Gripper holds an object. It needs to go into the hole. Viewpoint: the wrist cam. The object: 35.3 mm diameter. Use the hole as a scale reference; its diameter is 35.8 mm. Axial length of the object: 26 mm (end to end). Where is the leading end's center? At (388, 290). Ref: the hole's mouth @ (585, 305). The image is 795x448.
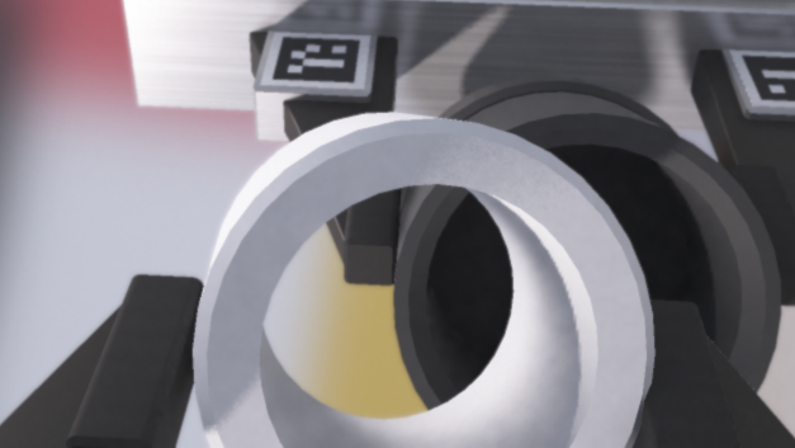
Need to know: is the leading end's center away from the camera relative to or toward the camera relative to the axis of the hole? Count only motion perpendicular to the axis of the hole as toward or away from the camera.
Toward

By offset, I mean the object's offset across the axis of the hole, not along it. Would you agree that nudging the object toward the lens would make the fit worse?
Yes

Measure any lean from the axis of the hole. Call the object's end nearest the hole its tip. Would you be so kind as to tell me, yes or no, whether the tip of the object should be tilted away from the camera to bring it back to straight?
No

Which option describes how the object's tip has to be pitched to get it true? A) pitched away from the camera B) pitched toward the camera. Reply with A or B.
B

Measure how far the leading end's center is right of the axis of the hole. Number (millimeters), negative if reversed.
-19.8

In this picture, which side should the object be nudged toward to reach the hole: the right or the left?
It should be nudged toward the right.

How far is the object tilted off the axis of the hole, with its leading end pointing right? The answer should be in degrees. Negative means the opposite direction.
-10
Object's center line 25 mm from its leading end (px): (429, 352)
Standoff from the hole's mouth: 13.9 mm
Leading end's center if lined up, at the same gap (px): (607, 345)
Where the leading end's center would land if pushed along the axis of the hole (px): (392, 256)
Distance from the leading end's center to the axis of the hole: 22.3 mm
